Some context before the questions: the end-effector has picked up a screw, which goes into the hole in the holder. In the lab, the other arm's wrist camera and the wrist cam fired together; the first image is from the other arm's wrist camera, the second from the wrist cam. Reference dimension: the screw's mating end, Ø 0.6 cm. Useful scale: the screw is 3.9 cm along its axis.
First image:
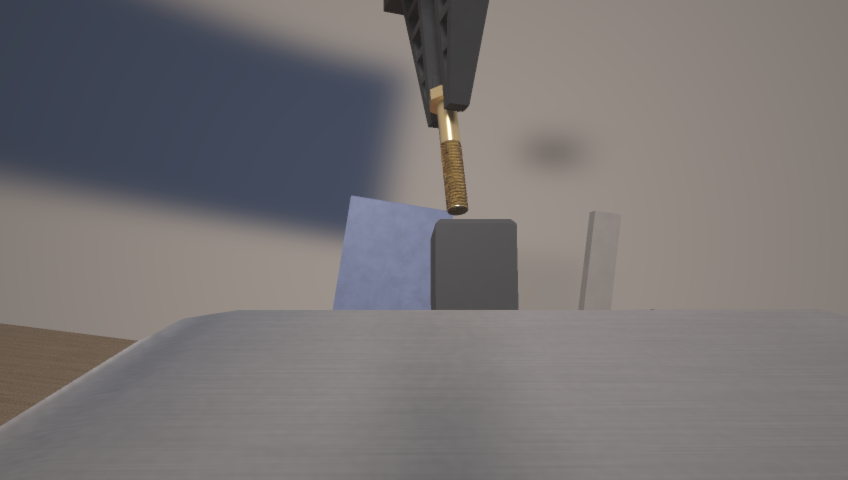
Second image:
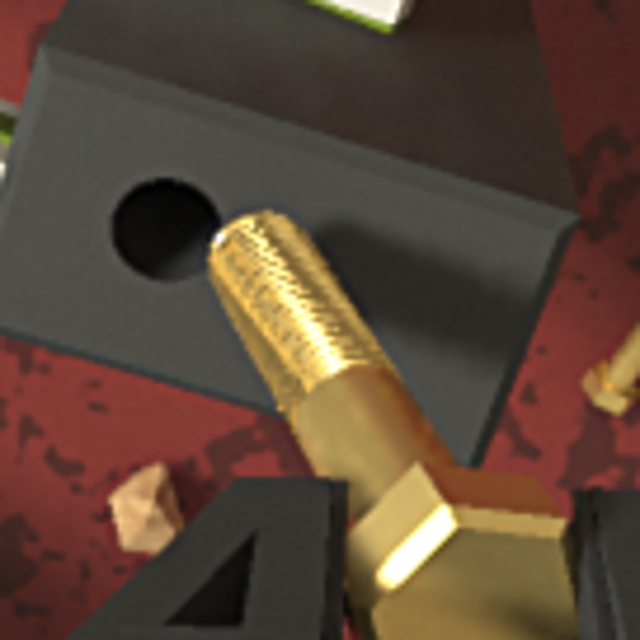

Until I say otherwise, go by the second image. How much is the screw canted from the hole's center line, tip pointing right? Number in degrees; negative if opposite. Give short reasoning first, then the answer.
Tip at (258, 258)
30 mm back along its center line: (414, 515)
If it were straight, that would be at (213, 512)
The difference has a component of 197.3 px right
At about 22.85 px/mm, that's 197.3 / 22.85 = 8.6 mm
Its rear end leans asin(8.6 / 30) = 17° that way, so its tip points left
Final answer: -17
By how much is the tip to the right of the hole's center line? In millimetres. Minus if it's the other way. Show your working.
Tip at (258, 258), hole at (166, 230)
Gap along the axis ≈ 4.4 mm
Pushed straight in, it lands at (263, 231)
Its miss has a component of 94.5 px right
Scale that way ≈ 17.11 px/mm
Offset = 94.5 / 17.11 = 5.5 mm
Final answer: 5.5
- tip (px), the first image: (457, 210)
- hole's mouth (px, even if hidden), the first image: (467, 224)
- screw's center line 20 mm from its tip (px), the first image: (450, 147)
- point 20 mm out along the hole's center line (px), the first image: (466, 146)
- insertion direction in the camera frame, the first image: [0.00, 0.99, -0.10]
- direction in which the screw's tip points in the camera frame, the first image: [0.07, 0.92, -0.38]
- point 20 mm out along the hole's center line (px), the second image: (123, 372)
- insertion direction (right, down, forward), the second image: [-0.03, -0.32, 0.95]
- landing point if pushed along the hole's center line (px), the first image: (457, 227)
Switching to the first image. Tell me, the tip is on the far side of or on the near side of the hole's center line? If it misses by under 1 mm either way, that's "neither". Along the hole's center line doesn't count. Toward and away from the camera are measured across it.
far side
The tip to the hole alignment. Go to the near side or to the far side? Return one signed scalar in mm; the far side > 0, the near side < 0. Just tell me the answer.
-5.2
